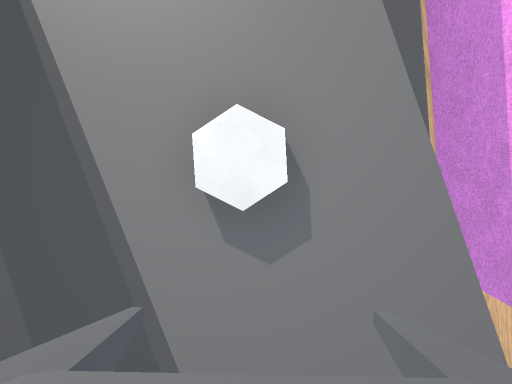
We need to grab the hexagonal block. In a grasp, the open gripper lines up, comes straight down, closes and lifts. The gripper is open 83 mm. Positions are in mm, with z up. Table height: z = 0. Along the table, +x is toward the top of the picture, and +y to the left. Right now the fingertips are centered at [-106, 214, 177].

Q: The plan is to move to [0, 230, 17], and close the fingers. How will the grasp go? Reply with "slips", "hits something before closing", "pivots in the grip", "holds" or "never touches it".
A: never touches it

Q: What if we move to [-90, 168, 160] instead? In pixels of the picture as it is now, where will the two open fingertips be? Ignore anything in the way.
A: [269, 260] and [477, 263]
